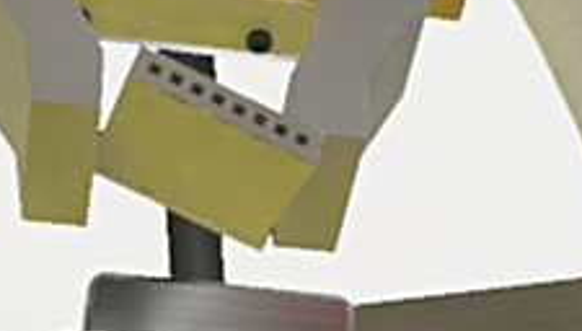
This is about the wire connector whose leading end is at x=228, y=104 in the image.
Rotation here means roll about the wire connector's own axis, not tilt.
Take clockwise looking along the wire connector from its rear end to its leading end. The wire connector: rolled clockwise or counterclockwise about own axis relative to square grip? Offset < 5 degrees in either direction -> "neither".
counterclockwise
